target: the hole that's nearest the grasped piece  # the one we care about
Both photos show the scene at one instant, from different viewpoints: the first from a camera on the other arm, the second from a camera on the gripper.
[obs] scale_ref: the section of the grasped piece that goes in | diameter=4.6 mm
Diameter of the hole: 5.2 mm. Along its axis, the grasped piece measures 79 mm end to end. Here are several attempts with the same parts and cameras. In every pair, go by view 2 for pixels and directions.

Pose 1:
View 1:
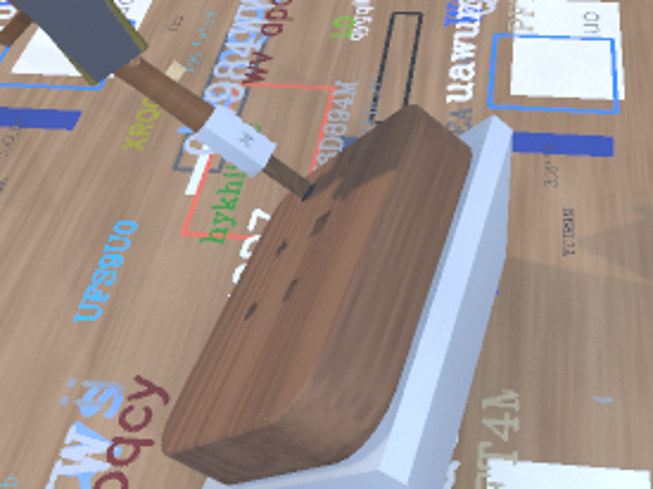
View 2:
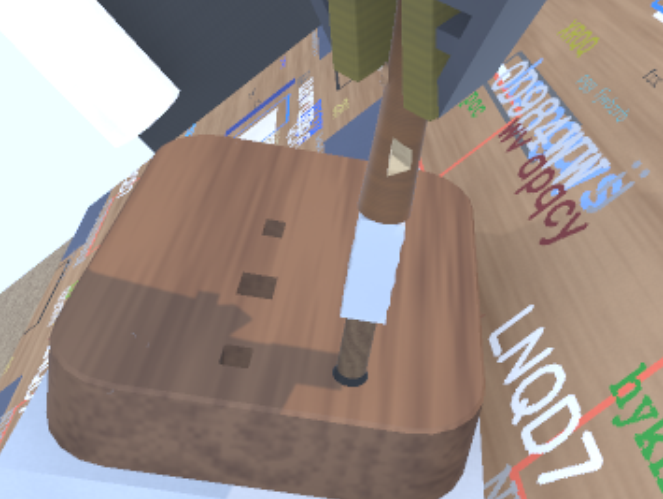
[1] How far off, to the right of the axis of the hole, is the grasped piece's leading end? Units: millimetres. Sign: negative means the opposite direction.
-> 0.0
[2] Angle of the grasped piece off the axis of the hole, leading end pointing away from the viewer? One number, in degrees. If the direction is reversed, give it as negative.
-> 0
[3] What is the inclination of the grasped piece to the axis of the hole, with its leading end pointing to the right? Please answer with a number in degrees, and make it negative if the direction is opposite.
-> 0
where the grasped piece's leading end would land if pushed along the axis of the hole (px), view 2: (350, 373)
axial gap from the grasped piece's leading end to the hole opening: 1.1 mm

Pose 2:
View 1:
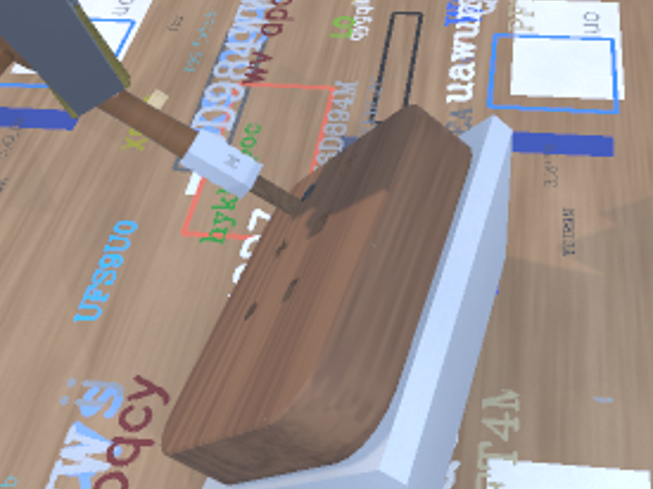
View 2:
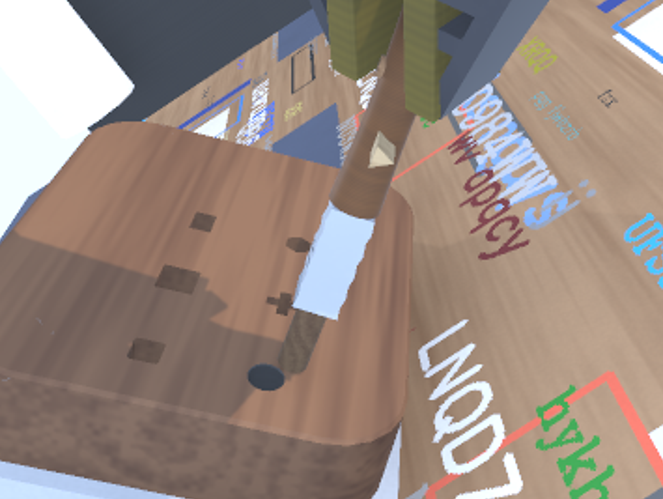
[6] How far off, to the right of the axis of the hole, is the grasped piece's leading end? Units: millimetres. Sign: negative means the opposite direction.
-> 3.1
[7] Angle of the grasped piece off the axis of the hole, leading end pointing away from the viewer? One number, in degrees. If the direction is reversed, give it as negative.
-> -1
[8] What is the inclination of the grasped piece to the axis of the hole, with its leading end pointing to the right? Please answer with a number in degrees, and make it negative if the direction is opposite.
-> -5
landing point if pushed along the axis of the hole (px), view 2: (291, 364)
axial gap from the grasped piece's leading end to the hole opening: 0.3 mm

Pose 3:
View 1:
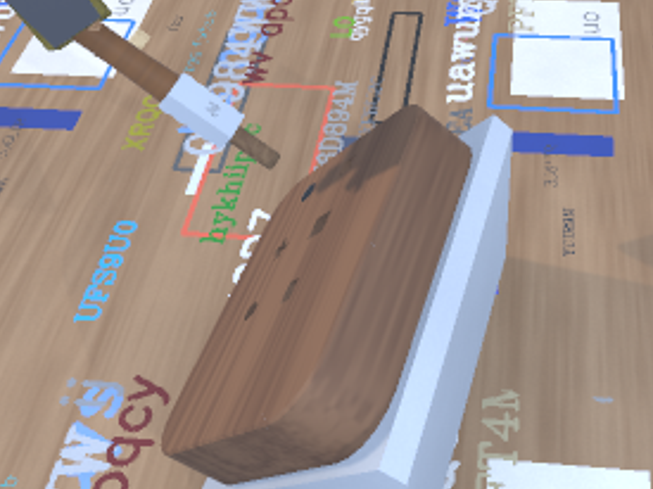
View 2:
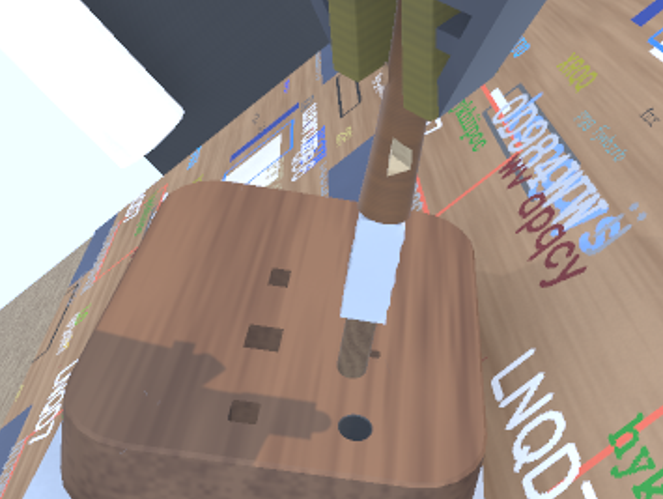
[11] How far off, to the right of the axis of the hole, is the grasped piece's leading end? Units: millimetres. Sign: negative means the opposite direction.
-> -2.3
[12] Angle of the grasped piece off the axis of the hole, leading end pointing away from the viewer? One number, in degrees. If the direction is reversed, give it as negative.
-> 0
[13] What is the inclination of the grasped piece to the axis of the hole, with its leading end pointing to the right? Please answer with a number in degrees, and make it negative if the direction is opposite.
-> -1
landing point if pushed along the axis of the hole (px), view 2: (340, 425)
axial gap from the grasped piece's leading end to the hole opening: 11.4 mm

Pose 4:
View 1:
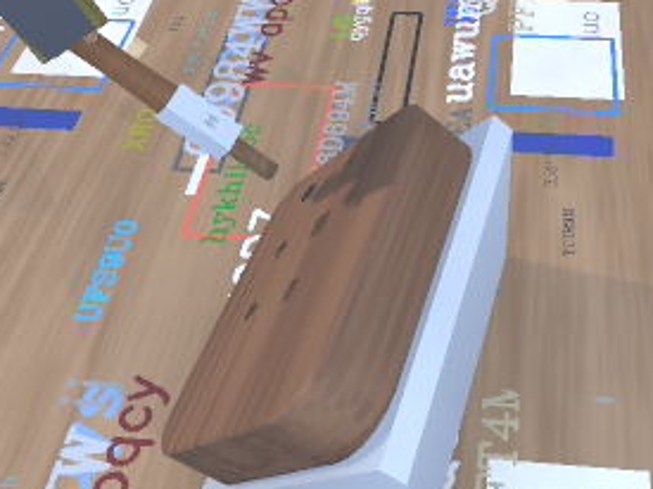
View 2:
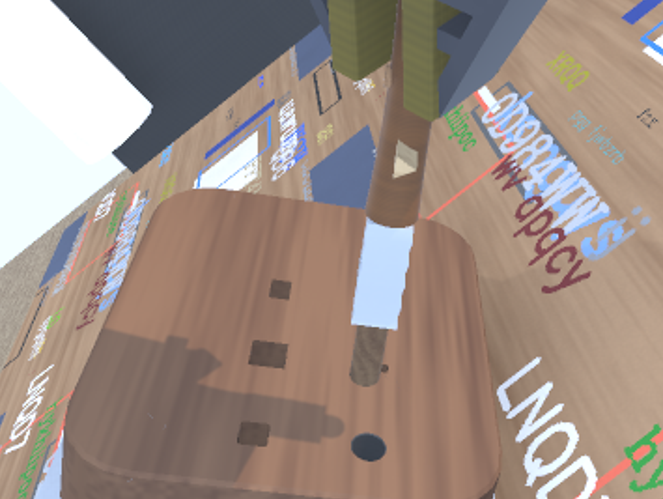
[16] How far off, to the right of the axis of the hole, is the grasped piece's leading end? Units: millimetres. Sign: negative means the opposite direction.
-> -2.9
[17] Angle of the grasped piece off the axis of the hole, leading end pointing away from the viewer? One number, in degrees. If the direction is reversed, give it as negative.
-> -1
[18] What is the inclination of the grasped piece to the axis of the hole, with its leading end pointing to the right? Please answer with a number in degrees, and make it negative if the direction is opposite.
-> 2
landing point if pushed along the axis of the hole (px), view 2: (353, 429)
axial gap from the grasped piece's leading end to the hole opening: 10.7 mm

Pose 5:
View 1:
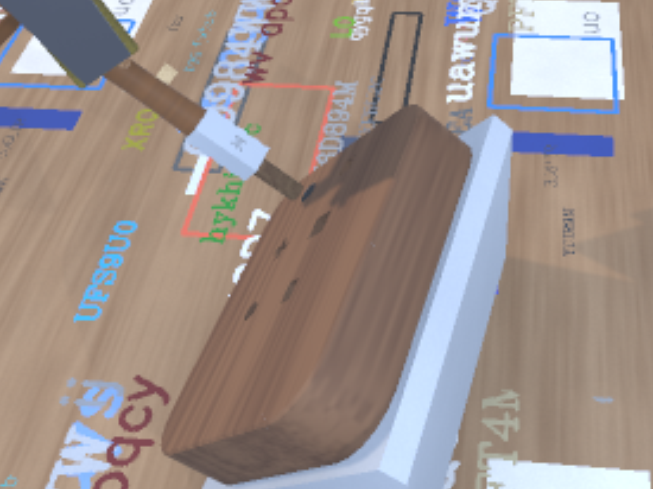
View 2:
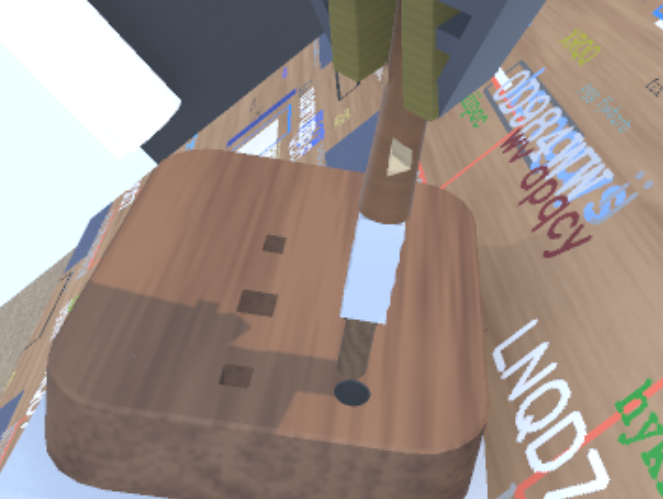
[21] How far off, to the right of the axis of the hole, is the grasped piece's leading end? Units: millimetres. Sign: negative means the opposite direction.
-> -0.8
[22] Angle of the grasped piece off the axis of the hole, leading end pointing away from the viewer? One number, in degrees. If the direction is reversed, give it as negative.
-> 0
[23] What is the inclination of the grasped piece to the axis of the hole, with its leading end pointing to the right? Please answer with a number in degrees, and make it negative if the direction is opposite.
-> -1
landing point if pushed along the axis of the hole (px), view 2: (349, 380)
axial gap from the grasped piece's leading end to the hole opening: 2.3 mm

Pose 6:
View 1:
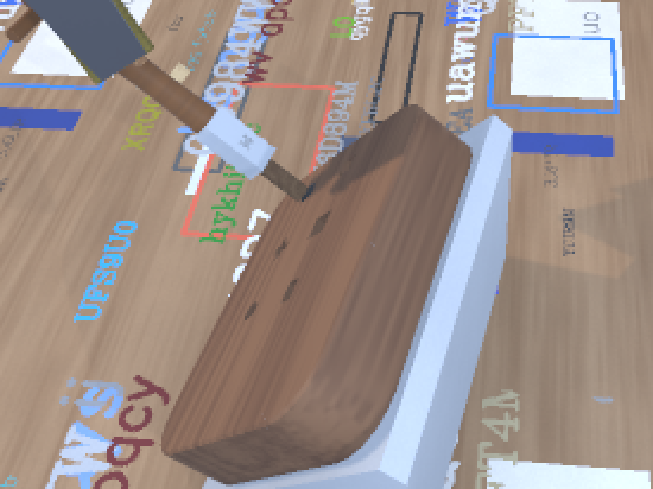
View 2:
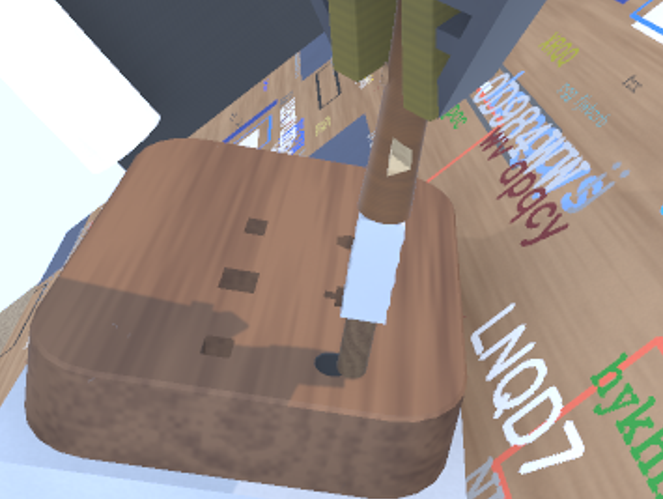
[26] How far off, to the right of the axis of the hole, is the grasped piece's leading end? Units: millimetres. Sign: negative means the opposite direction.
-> 3.0
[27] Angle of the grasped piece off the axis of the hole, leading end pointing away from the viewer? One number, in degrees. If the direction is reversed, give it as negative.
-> 2
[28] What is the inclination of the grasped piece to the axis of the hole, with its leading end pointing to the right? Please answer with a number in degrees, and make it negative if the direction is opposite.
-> 0
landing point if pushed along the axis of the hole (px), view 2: (351, 369)
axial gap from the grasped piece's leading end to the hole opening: 0.2 mm
